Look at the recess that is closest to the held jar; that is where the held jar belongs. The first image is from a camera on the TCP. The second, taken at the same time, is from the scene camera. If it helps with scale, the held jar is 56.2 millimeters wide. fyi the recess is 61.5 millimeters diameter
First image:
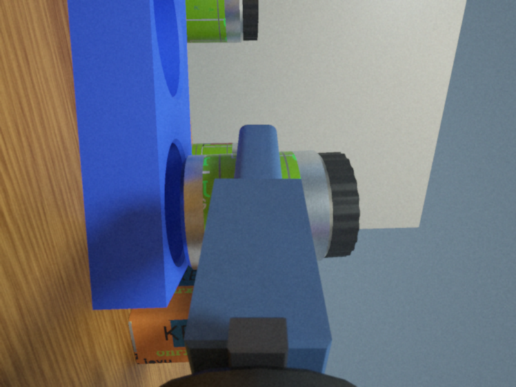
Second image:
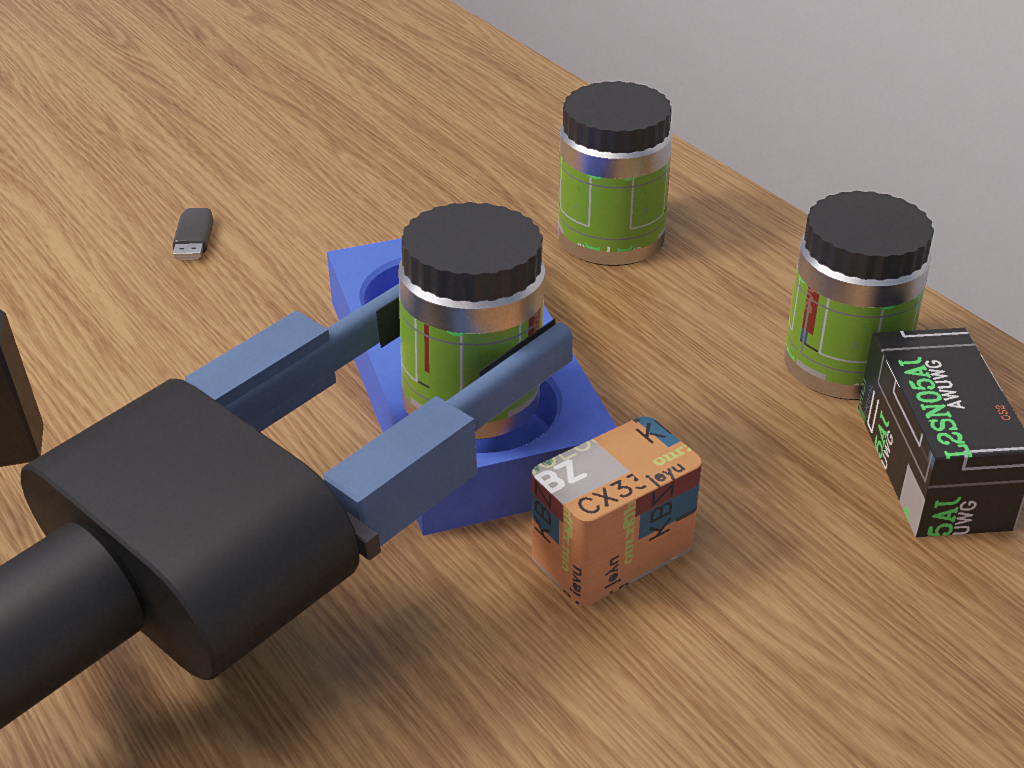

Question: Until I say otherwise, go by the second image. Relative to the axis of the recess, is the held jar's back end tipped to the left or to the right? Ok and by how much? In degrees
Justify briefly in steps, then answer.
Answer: Leading end at [470, 399]
50 mm back along its center line: [471, 297]
If it were straight, that would be at [467, 300]
The difference has a component of 4.1 px to the right
At about 2.57 px/mm, that's 4.1 / 2.57 = 1.6 mm
Its back end leans asin(1.6 / 50) = 2° that way, so its leading end points to the left
=> right, 2°
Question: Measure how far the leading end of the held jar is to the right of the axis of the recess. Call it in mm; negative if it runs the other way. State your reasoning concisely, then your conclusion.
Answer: Leading end at [470, 399], recess at [484, 401]
Gap along the axis ≈ 5.5 mm
Pushed straight in, it lands at [471, 410]
Its miss has a component of 13.4 px to the left
Scale that way ≈ 2.41 px/mm
Offset = 13.4 / 2.41 = 5.6 mm
=> -5.6
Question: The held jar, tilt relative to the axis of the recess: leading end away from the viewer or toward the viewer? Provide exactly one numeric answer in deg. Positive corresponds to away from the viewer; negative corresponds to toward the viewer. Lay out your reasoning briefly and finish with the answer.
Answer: Leading end at [470, 399]
50 mm back along its center line: [471, 297]
If it were straight, that would be at [467, 300]
The difference has a component of 2.4 px away from the viewer
At about 1.48 px/mm, that's 2.4 / 1.48 = 1.6 mm
Its back end leans asin(1.6 / 50) = 2° that way, so its leading end points toward the viewer
=> -2
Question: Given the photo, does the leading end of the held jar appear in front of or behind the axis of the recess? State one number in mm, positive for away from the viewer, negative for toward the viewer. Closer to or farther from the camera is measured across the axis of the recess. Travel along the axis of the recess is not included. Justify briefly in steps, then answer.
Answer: The second image: leading end at [470, 399], recess at [484, 401]
The first image: leading end at [188, 212], recess at [179, 202]
Let g be the gap along the axis, d the offset away from the second image's camera, and s the offset to the right in the second image
s ≈ -5.6 mm
In the second image it looks 0.6 mm out along the axis: 0.77 g + 0.63 d = 0.6
In the first image it looks 4.9 mm across the axis (down is positive): -0.99 d + 0.14 s = 4.9
Solving: g = 5.5 mm, d = -5.7 mm
=> -5.7
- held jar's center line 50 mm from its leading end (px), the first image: [287, 206]
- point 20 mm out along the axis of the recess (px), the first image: [218, 201]
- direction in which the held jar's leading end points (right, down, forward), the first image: [-1.00, 0.05, -0.07]
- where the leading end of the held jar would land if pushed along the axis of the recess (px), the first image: [177, 212]
